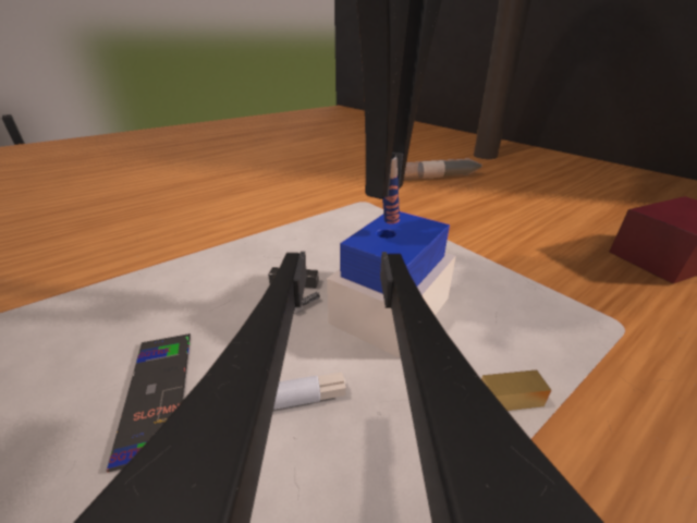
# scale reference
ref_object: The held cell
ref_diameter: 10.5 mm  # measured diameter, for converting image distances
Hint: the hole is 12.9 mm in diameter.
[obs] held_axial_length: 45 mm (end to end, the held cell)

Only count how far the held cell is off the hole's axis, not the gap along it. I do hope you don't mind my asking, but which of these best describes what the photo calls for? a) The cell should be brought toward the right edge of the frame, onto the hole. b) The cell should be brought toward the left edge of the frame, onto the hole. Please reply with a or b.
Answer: b
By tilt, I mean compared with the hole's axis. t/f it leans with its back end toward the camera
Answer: true
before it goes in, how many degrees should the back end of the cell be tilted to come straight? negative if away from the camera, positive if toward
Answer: -8°
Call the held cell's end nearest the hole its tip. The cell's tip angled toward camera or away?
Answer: away
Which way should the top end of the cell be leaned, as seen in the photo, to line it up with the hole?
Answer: Right
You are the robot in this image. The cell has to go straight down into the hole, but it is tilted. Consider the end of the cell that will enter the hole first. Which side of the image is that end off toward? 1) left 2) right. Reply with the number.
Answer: 2
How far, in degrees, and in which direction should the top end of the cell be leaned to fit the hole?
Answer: 7° to the right
